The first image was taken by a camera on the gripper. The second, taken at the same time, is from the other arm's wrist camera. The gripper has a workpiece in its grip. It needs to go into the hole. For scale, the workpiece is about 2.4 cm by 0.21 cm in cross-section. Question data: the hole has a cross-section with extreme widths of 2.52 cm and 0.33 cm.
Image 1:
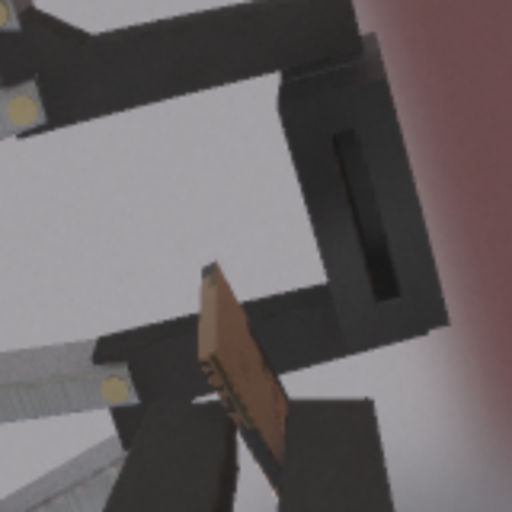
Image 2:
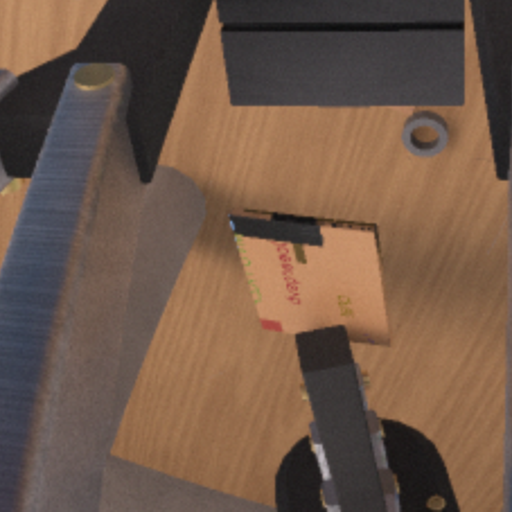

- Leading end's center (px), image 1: [251, 342]
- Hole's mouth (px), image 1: [366, 219]
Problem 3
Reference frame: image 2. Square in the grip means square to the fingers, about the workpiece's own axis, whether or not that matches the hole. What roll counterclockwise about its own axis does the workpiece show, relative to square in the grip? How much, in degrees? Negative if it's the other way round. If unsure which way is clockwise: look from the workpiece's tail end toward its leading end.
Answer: 24
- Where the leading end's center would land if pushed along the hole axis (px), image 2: [292, 146]
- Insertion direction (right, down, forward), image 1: [-0.03, -0.47, 0.88]
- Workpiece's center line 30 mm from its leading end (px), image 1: [258, 441]
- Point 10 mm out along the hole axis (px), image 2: [353, 128]
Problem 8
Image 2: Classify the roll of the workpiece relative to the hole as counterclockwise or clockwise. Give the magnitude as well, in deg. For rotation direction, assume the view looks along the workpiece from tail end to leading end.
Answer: Counterclockwise, 10 degrees
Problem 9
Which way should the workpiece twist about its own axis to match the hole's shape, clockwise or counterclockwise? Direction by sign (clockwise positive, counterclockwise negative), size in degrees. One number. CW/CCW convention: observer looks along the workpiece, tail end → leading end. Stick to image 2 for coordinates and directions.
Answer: 10
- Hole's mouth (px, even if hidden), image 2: [349, 80]
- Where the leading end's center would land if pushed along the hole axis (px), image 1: [256, 298]
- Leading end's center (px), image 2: [301, 219]
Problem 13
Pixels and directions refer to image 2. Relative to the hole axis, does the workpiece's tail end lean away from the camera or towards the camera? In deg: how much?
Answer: Away, 4 degrees
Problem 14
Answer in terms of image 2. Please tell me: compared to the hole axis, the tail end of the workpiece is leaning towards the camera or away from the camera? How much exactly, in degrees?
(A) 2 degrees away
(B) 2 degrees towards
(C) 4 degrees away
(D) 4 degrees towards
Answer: C
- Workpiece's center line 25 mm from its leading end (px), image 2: [322, 312]
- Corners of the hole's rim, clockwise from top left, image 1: [330, 136], [354, 130], [400, 298], [377, 304]
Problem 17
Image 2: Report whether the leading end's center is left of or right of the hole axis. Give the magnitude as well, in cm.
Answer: Left, 0.99 cm
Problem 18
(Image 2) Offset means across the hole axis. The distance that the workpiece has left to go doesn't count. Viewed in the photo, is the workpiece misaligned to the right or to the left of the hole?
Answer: Left
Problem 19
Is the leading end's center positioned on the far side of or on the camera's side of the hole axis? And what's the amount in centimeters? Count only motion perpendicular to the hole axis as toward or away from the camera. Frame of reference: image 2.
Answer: Camera's side, 1.66 cm
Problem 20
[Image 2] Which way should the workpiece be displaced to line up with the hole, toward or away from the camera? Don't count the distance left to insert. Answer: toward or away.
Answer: away
